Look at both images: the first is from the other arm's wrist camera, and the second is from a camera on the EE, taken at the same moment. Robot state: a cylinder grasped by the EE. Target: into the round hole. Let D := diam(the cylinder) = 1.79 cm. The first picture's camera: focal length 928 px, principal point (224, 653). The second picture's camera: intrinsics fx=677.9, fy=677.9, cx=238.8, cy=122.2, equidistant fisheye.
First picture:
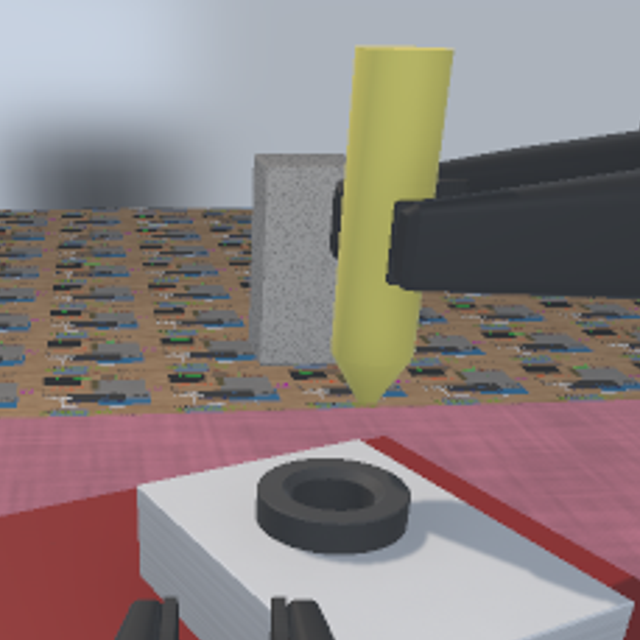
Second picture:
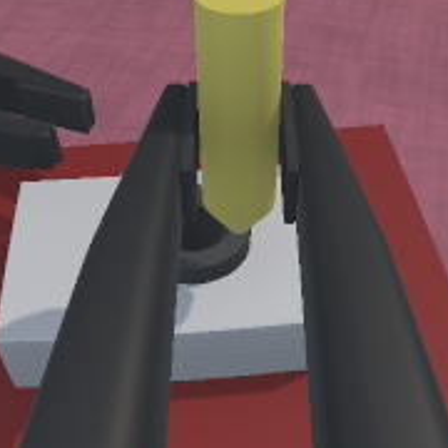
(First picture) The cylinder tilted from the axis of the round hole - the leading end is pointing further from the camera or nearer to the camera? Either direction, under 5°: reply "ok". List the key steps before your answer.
If it were straight, the cylinder would be seen about 71° from end-on
It's seen about 71° from end-on
Its tail end leans 71 - 71 = 0°
Answer: ok
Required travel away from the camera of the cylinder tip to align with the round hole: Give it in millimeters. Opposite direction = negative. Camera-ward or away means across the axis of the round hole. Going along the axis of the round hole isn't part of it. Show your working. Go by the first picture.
The first picture: leading end at (366, 401), round hole at (333, 487)
The second picture: leading end at (239, 227), round hole at (192, 223)
Let g be the gap along the axis, d the offset away from the first picture's camera, and s the offset to the right in the first picture
s ≈ 5.4 mm
In the first picture it looks 19.6 mm out along the axis: 0.91 g + 0.42 d - 0.01 s = 19.6
In the second picture it looks 11.8 mm across the axis (right is positive): 0.8 d - 0.59 s = 11.8
Solving: g = 13.0 mm, d = 18.7 mm
Answer: -18.7
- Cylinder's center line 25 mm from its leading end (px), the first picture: (379, 283)
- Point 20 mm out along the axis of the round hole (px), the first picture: (341, 397)
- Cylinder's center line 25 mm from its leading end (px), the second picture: (239, 153)
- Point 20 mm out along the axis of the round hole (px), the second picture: (189, 170)
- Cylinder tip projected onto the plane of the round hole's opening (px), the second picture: (239, 260)
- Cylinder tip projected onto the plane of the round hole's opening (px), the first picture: (361, 455)
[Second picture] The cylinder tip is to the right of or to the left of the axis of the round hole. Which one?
Right
